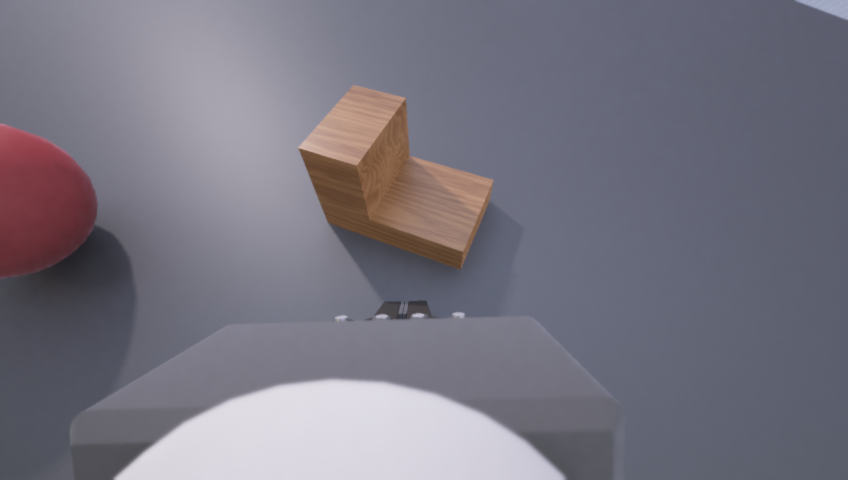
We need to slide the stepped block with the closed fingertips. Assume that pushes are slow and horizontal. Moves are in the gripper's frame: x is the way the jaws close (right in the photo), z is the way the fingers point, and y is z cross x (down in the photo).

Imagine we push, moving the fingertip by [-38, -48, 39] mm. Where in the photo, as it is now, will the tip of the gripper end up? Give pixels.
[338, 211]

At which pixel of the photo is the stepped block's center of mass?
[388, 180]

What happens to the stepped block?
It slides, and turns clockwise by about 15° (seen from above).
